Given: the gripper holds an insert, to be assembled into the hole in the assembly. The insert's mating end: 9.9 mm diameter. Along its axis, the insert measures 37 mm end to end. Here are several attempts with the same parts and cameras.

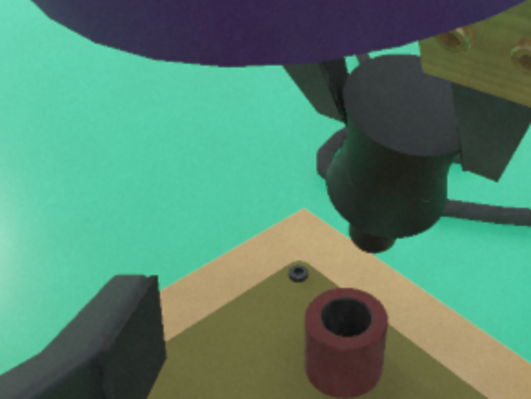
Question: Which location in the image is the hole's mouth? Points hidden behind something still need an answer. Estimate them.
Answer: x=346, y=316
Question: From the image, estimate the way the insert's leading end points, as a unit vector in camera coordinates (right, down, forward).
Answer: [-0.14, 0.61, 0.78]

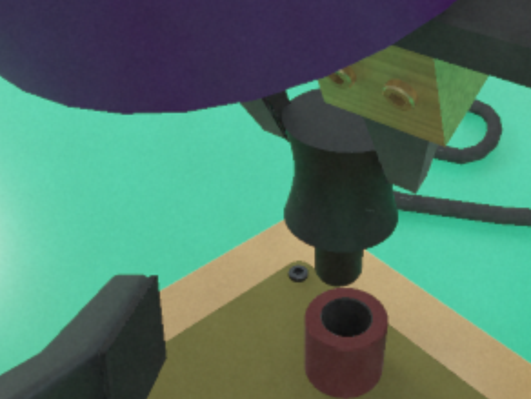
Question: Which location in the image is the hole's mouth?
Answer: x=346, y=316
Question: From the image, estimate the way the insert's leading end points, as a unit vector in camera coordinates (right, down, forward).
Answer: [-0.03, 0.80, 0.60]

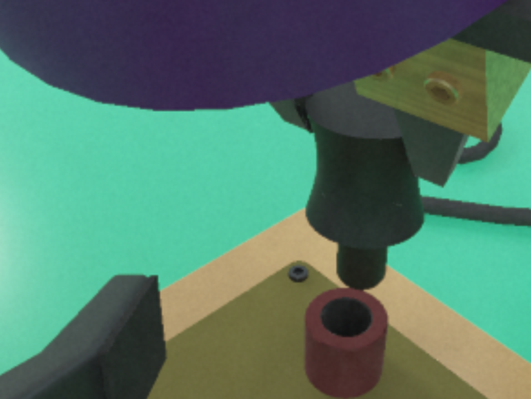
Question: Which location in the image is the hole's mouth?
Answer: x=346, y=316
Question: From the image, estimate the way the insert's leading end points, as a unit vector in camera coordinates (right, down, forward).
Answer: [-0.03, 0.83, 0.55]

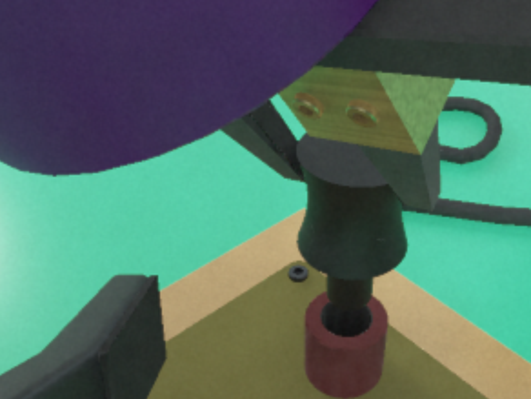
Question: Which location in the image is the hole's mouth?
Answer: x=346, y=316
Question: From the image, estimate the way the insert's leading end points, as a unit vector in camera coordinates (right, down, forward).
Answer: [-0.03, 0.80, 0.60]
